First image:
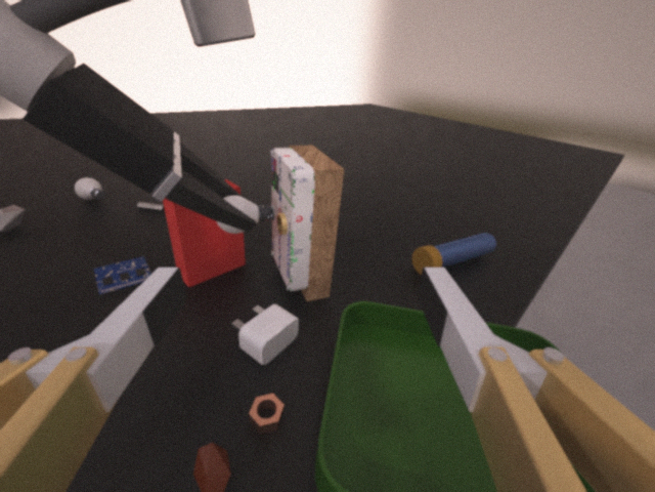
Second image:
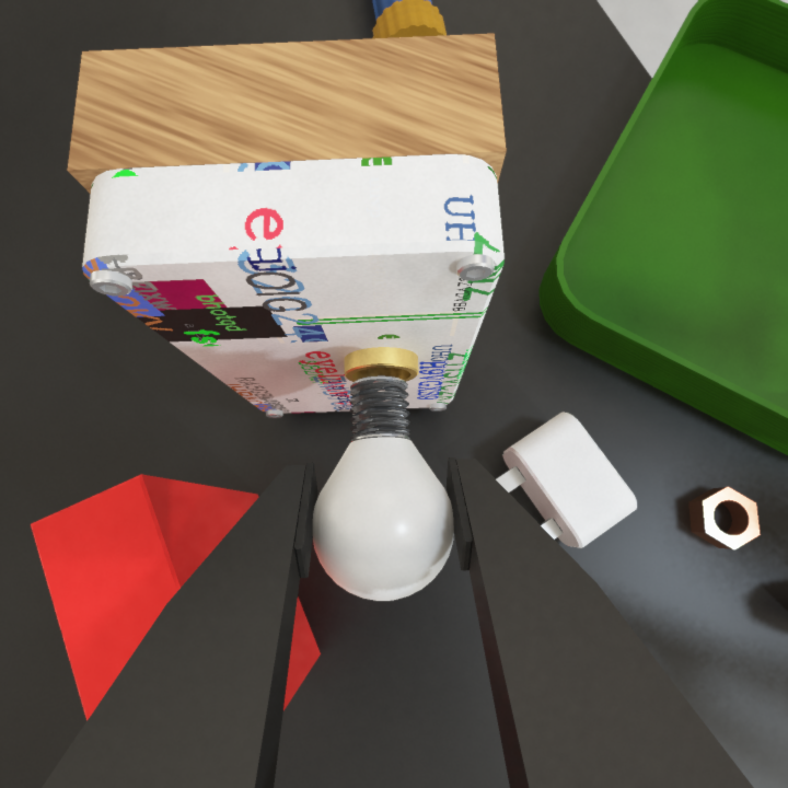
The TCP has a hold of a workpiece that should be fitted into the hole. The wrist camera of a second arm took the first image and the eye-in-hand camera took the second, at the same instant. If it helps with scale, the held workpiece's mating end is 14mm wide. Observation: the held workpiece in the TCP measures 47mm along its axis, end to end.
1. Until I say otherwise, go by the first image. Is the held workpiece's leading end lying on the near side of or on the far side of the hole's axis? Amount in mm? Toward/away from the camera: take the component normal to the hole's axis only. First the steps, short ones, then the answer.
The first image: leading end at [273, 212], hole at [279, 224]
The second image: leading end at [378, 384], hole at [381, 375]
Let g be the gap along the axis, d the offset away from the first image's camera, and s the offset downward in the first image
s ≈ -10.7 mm
In the first image it looks 4.1 mm out along the axis: 0.97 g + 0.23 d = 4.1
In the second image it looks -0.7 mm across the axis (right is positive): -0.87 d + 0.5 s = -0.7
Solving: g = 5.5 mm, d = -5.3 mm
=> near side, 5.3 mm

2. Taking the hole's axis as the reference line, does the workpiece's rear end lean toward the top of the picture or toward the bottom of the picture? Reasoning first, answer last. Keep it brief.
Leading end at [273, 212]
20 mm back along its center line: [249, 213]
If it were straight, that would be at [249, 214]
The difference has a component of 0.8 px toward the top of the picture
At about 1.21 px/mm, that's 0.8 / 1.21 = 0.7 mm
Its rear end leans asin(0.7 / 20) = 2° that way, so its leading end points toward the bottom of the picture
=> up

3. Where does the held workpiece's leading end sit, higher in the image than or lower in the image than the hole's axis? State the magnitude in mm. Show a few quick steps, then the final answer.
Leading end at [273, 212], hole at [279, 224]
Gap along the axis ≈ 5.5 mm
Pushed straight in, it lands at [279, 211]
Its miss has a component of 12.3 px toward the top of the picture
Scale that way ≈ 1.15 px/mm
Offset = 12.3 / 1.15 = 10.7 mm
=> higher, 10.7 mm
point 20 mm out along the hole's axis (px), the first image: [256, 226]
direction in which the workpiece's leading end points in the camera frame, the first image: [0.92, -0.10, 0.39]
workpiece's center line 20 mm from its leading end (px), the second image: [381, 469]
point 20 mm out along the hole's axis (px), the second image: [384, 452]
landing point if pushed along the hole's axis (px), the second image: [378, 362]

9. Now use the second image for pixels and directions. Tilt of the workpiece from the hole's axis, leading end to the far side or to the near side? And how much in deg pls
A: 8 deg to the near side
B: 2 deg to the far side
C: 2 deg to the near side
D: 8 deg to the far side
B

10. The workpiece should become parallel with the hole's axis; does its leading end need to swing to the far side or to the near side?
near side
